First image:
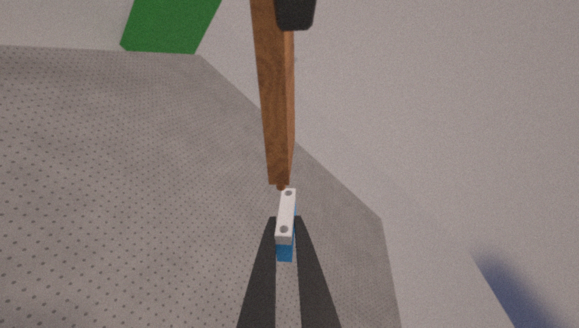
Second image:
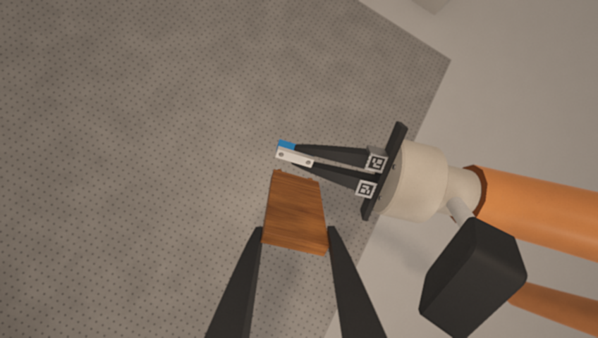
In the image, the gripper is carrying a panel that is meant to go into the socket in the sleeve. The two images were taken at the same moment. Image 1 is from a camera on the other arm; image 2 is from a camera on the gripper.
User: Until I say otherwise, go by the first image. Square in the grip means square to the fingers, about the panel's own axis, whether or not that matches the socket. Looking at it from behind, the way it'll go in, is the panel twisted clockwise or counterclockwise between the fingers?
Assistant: clockwise
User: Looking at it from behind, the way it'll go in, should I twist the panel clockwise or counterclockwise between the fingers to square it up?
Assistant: counterclockwise
